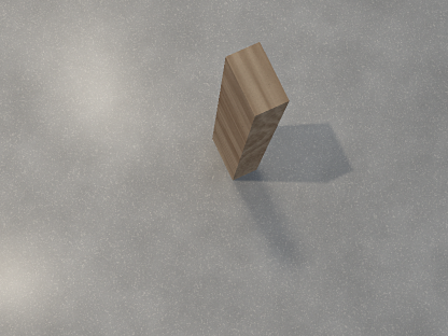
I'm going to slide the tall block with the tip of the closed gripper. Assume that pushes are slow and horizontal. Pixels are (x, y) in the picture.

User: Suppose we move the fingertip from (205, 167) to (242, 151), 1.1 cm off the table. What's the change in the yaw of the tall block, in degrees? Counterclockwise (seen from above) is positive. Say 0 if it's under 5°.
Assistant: 49
